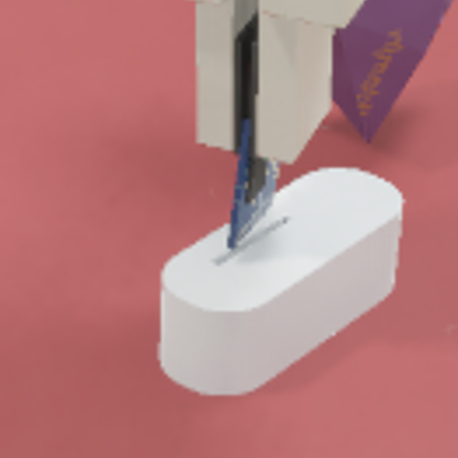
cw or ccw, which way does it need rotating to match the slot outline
cw
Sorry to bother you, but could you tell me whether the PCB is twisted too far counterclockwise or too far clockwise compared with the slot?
Counterclockwise
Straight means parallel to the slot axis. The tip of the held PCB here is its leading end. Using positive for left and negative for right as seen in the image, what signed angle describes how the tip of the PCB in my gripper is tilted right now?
4.0°
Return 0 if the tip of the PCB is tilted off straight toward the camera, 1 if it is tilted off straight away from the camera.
0
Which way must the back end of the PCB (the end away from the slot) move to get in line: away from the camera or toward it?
Toward it
